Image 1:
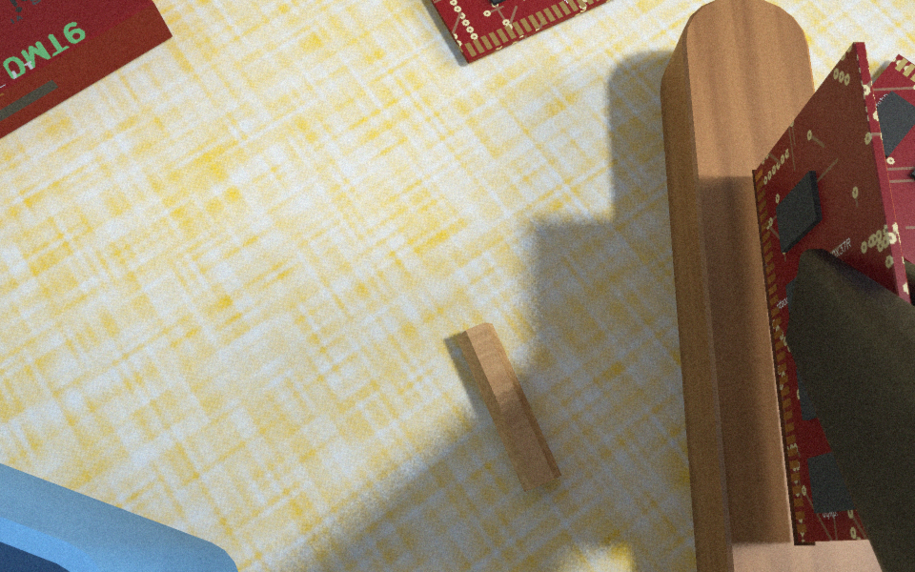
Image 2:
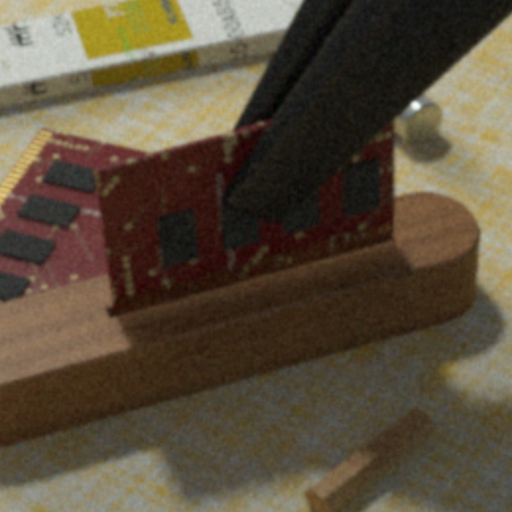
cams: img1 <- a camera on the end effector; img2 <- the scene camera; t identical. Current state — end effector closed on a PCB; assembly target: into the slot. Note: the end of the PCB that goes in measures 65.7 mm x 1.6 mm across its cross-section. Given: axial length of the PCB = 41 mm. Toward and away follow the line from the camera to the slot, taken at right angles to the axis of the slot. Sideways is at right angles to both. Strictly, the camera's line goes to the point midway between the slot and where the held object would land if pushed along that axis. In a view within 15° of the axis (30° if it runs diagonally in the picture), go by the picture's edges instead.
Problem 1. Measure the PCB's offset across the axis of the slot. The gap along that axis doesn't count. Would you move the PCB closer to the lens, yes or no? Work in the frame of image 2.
No

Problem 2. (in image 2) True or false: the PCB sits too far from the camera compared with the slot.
False

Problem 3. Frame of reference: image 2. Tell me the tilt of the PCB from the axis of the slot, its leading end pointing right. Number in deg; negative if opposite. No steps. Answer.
1

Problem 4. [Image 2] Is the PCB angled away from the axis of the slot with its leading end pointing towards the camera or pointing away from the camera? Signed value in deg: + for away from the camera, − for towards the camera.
1
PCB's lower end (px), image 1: [778, 343]
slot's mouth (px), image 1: [781, 344]
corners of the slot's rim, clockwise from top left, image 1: [751, 169], [770, 169], [815, 545], [794, 545]
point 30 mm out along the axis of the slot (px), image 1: [863, 294]
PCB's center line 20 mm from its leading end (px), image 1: [828, 310]
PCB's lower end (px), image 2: [255, 270]
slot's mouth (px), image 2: [251, 273]
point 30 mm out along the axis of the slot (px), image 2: [246, 170]
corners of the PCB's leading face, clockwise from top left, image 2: [118, 306], [386, 230], [389, 235], [120, 311]
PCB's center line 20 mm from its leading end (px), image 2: [250, 203]
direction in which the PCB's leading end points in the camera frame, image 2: [0.10, 0.74, 0.66]
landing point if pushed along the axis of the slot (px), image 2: [255, 277]
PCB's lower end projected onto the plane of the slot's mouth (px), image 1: [774, 346]
